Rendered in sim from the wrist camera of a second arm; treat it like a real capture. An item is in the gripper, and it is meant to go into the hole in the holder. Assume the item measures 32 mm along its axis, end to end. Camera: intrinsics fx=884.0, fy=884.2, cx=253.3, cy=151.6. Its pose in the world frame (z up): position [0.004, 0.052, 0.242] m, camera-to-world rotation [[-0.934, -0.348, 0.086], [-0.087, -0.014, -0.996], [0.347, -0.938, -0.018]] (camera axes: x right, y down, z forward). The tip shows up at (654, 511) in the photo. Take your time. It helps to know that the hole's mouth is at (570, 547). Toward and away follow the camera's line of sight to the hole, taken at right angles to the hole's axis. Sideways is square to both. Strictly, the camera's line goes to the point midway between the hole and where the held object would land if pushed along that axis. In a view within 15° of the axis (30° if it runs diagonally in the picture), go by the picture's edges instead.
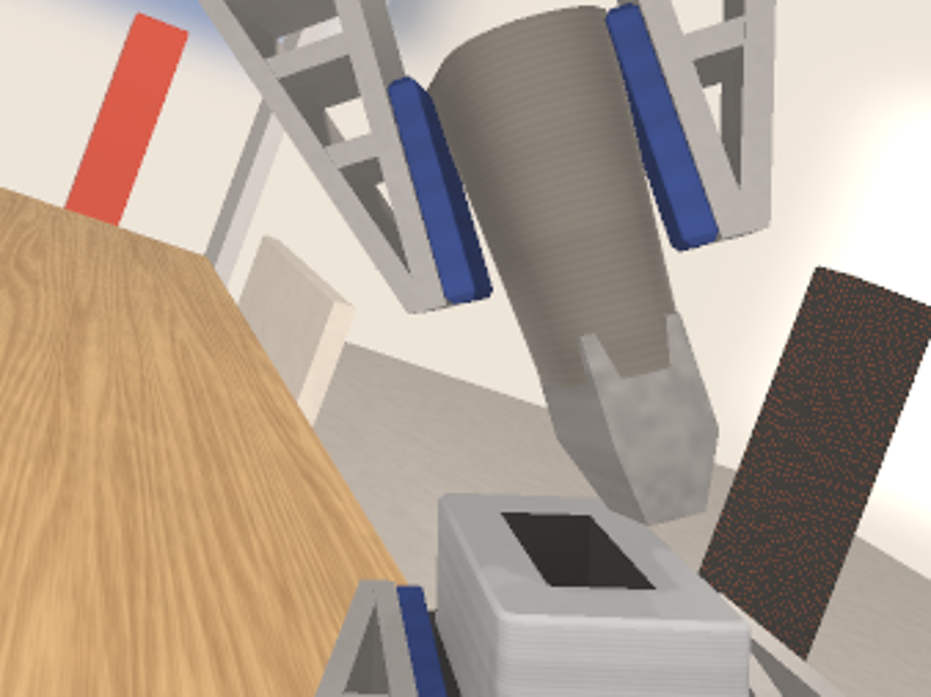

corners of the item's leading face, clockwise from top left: (608, 509), (660, 497), (705, 512), (648, 526)
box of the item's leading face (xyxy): [608, 497, 705, 526]
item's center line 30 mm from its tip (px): (519, 81)
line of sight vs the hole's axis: 68.3°
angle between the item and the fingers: 0.0°
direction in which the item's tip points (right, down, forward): [0.22, 0.95, -0.23]
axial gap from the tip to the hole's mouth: 3.9 mm
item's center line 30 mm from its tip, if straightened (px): (664, 48)
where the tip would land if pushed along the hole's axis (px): (653, 571)
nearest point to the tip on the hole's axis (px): (572, 490)
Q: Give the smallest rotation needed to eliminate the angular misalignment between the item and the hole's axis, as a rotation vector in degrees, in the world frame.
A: [-11, -16, 4]
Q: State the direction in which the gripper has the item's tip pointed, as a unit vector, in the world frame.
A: [-0.56, 0.20, -0.81]
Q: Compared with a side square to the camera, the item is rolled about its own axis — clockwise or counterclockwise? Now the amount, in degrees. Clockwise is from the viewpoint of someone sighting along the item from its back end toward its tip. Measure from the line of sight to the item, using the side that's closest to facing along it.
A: counterclockwise, 20.0°
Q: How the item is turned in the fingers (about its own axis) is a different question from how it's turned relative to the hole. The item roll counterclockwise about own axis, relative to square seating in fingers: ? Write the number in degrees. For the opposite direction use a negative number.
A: 21.0
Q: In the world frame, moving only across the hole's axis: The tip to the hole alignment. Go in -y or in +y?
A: -y
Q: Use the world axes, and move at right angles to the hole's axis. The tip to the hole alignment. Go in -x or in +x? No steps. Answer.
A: +x
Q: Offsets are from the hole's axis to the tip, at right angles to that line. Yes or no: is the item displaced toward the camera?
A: Yes
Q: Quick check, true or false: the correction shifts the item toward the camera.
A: False
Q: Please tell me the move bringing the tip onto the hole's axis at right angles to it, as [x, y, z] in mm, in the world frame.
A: [4.2, -2.9, -1.4]
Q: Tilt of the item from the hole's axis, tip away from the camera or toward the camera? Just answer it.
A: toward
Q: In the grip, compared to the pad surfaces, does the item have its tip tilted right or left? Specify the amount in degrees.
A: 0.0°
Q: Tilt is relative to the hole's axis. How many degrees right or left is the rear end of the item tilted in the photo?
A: 18.3° left.
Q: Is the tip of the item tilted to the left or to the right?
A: The tip is tilted to the right.
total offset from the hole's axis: 5.3 mm
